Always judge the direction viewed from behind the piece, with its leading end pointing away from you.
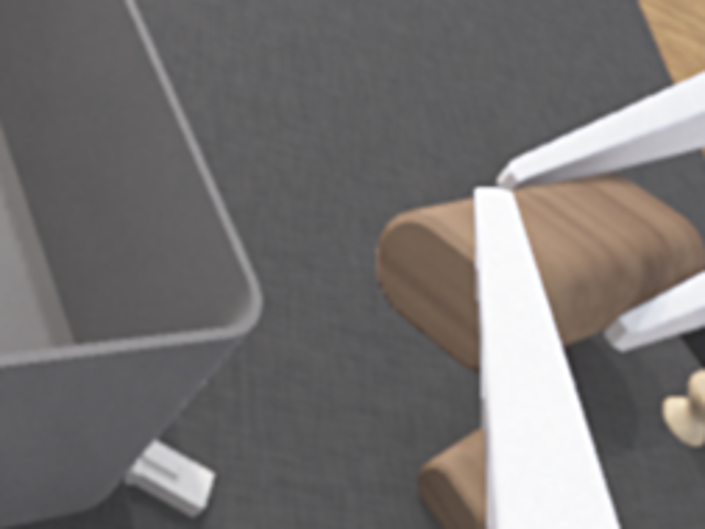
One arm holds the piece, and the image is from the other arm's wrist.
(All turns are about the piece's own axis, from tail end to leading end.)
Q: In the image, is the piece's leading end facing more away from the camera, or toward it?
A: Toward
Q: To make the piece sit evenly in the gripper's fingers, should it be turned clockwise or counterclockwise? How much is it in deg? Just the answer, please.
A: 20° counterclockwise
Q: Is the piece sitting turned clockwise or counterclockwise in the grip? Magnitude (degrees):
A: 20° clockwise
